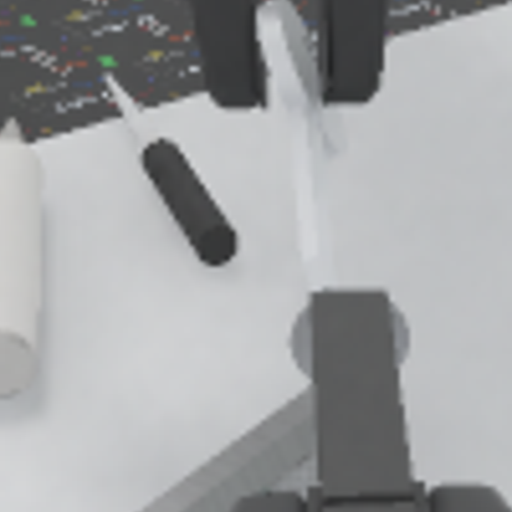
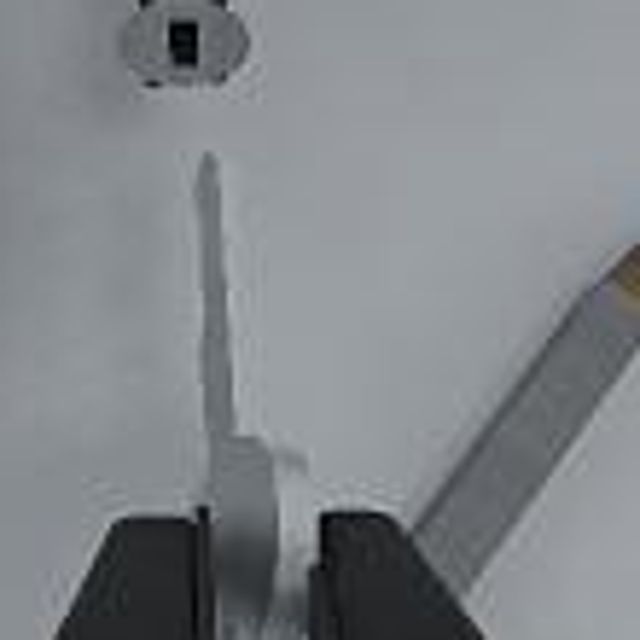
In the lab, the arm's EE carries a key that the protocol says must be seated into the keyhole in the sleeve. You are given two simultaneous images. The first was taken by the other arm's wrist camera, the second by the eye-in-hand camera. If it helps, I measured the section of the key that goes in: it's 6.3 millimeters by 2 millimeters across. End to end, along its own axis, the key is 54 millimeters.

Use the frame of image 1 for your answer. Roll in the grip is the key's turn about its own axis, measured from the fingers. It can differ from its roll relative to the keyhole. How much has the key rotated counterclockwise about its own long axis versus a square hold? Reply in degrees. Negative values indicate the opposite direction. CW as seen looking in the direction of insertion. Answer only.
-23
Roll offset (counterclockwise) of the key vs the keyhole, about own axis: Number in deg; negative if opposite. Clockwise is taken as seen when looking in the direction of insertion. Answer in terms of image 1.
-23
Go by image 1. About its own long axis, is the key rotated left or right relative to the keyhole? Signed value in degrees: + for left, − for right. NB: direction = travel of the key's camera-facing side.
23
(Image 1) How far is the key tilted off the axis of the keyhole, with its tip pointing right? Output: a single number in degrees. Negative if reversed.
1
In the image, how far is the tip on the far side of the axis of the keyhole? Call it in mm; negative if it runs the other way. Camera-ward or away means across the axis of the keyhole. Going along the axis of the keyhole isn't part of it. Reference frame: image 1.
1.0
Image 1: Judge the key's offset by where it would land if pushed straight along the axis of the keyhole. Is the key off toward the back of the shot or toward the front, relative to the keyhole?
Toward the back
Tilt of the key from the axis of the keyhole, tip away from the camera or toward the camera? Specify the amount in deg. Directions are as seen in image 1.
Away, 10°
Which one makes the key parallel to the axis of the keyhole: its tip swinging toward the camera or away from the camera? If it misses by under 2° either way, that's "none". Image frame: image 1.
Toward
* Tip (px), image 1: (323, 295)
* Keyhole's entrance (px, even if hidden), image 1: (350, 341)
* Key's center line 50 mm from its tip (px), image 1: (300, 56)
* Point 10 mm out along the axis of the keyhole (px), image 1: (345, 293)
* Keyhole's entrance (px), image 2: (183, 43)
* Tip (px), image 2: (212, 159)
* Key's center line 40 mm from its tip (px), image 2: (236, 531)
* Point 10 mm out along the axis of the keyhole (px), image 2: (185, 133)
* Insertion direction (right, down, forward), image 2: [-0.03, -0.91, 0.41]
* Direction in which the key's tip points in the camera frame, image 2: [-0.05, -0.83, 0.55]
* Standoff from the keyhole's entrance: 12.0 mm
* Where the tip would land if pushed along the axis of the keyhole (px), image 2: (209, 51)
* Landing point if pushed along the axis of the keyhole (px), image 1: (327, 352)
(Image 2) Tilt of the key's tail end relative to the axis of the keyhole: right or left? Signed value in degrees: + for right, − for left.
1
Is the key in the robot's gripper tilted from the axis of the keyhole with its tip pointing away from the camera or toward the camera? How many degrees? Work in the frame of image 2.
Away, 10°
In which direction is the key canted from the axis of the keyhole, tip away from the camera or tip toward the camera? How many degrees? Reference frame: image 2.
Away, 10°
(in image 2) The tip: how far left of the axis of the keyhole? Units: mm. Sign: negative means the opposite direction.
-2.3
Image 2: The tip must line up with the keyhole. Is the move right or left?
Left
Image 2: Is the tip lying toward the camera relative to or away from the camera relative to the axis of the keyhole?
Away
